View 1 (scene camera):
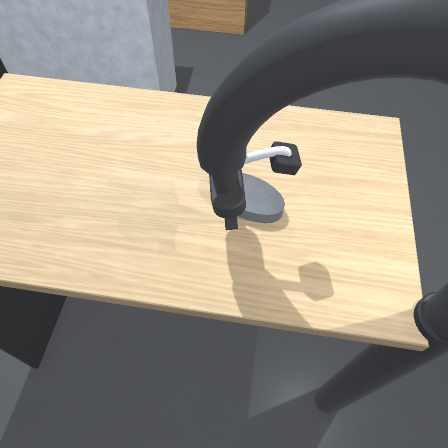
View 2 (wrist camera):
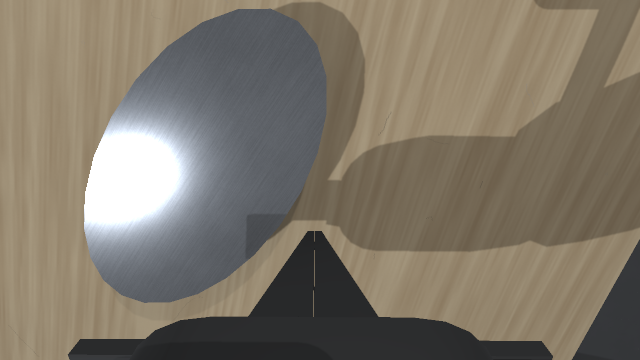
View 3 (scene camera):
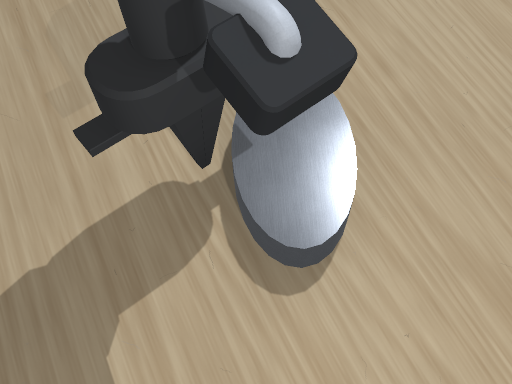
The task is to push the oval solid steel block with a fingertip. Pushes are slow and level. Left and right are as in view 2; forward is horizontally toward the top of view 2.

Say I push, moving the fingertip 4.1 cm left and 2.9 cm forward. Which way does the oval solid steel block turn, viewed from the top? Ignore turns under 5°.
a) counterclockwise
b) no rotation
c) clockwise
b

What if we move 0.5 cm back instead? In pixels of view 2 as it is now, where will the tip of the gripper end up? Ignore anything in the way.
[315, 244]
